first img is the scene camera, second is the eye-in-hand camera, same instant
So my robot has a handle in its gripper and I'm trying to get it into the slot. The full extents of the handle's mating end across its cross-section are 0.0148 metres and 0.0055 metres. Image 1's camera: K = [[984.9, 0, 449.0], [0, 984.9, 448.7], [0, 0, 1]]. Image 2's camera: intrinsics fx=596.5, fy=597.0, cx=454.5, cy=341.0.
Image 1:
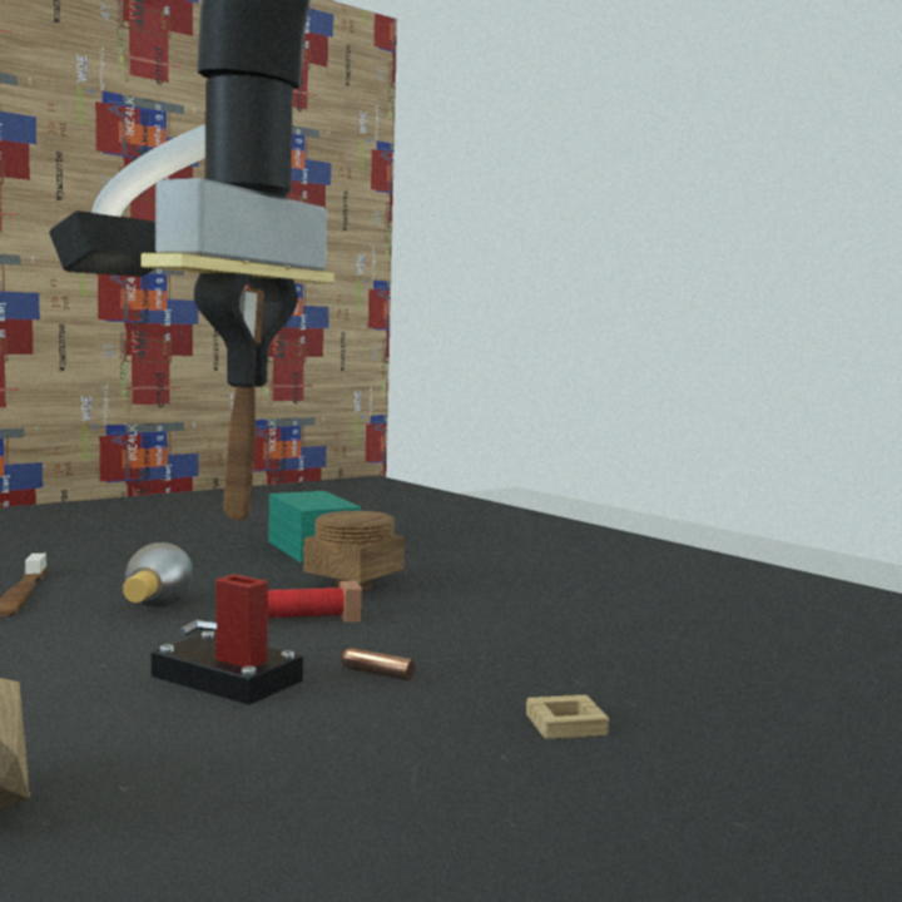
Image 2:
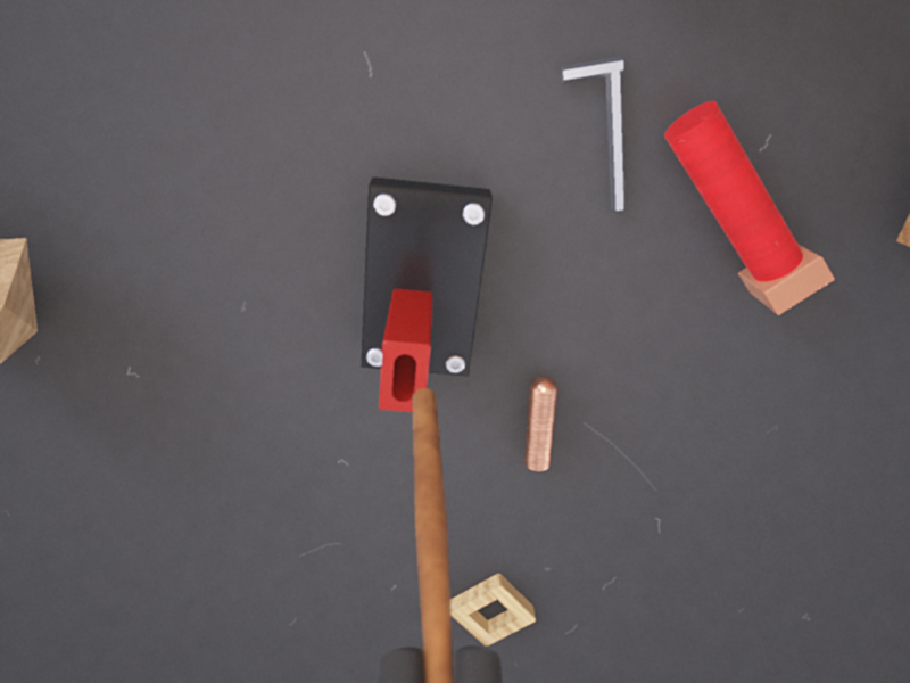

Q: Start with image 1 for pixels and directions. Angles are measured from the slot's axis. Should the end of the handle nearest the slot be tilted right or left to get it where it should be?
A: right
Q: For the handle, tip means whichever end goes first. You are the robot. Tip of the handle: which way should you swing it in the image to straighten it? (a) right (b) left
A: a
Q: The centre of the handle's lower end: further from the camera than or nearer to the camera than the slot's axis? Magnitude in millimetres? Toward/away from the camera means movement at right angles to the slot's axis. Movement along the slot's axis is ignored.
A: Further, 10.7 mm
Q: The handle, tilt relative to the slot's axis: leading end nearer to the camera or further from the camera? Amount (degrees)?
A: Nearer, 1°
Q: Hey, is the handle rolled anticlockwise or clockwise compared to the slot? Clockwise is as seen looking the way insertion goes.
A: Anticlockwise
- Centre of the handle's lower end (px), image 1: (236, 519)
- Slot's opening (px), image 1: (242, 580)
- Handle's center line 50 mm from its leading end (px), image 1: (243, 417)
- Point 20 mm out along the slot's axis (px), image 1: (242, 539)
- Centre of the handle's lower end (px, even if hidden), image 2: (424, 405)
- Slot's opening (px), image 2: (404, 378)
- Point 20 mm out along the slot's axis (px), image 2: (399, 417)
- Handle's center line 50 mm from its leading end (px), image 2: (434, 578)
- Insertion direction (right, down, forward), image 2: [-0.02, -0.44, 0.90]
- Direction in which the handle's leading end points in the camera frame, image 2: [-0.08, -0.47, 0.88]
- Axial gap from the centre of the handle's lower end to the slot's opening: 28.1 mm
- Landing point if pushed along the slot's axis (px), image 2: (427, 351)
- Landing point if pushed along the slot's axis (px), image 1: (236, 574)
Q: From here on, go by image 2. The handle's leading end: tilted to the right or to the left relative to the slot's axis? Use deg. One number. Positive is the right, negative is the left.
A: -3
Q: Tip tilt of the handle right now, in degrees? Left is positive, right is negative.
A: +3°
